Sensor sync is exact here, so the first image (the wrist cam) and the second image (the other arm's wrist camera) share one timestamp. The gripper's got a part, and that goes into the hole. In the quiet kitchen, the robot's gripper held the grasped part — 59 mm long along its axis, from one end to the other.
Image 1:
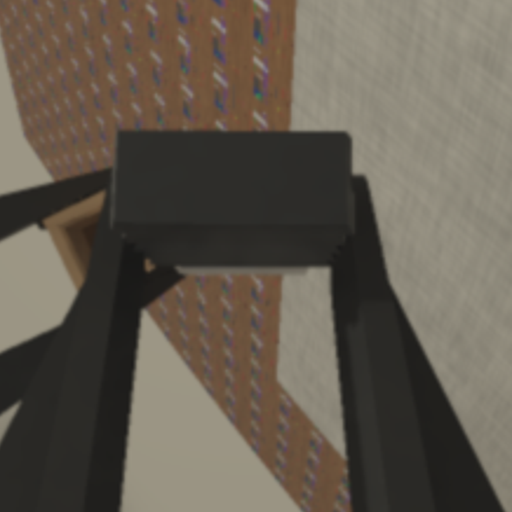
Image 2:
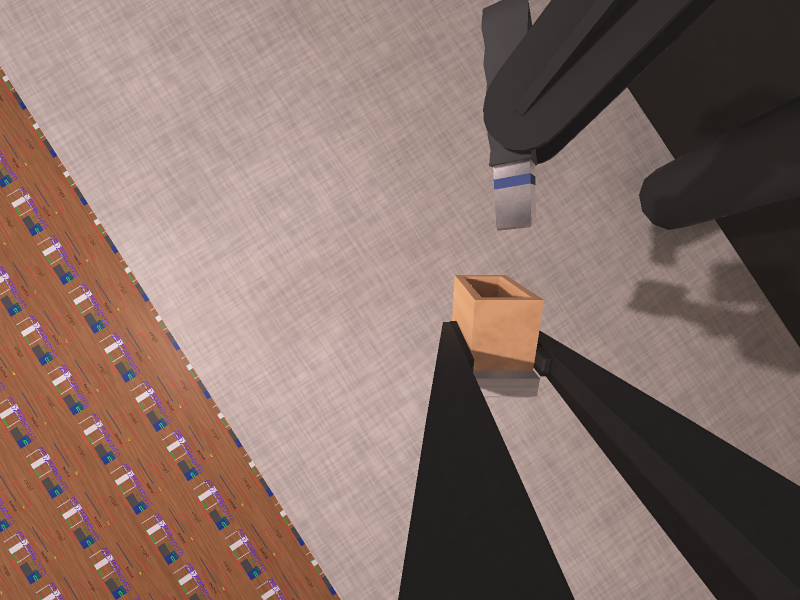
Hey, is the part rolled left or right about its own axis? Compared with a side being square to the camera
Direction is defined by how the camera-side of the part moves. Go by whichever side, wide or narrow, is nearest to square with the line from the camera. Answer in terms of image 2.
left
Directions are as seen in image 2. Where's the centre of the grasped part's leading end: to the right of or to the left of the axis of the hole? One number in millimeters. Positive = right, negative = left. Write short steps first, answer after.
Leading end at [517, 226], hole at [492, 285]
Gap along the axis ≈ 16.5 mm
Pushed straight in, it lands at [512, 272]
Its miss has a component of 17.9 px right
Scale that way ≈ 3.13 px/mm
Offset = 17.9 / 3.13 = 5.7 mm
Answer: 5.7
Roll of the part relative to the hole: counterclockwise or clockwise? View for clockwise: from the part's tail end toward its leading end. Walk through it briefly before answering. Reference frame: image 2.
Across its leading end, its midline runs from [502, 227] to [533, 224]
Matched to the hole, that would run from [503, 228] to [531, 223]
So it's rolled about 27° clockwise
Answer: clockwise
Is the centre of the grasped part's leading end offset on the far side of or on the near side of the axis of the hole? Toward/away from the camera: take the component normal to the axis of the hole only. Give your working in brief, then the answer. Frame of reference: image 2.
Leading end at [517, 226], hole at [492, 285]
Gap along the axis ≈ 16.5 mm
Pushed straight in, it lands at [512, 272]
Its miss has a component of 14.7 px to the far side
Scale that way ≈ 0.65 px/mm
Offset = 14.7 / 0.65 = 22.6 mm
Answer: far side
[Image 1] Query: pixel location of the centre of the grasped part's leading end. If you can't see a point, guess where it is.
[243, 246]
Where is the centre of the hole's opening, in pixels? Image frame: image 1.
[126, 229]
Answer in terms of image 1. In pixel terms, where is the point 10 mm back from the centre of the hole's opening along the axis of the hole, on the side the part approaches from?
[120, 228]
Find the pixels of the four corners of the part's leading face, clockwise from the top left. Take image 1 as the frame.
[186, 218], [302, 219], [302, 274], [184, 273]
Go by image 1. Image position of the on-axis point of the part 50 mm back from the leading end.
[233, 192]
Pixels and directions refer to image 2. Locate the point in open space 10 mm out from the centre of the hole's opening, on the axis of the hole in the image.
[495, 252]
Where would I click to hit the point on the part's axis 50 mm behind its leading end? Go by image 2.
[512, 59]
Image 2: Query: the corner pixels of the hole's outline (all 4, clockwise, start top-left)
[465, 276], [499, 276], [526, 296], [483, 296]
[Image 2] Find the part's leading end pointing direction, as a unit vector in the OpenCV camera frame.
[0.14, 0.95, 0.27]
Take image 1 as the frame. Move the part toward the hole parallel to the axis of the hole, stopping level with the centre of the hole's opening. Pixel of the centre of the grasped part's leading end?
[243, 245]
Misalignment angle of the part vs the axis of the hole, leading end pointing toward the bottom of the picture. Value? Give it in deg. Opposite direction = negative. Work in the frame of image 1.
8
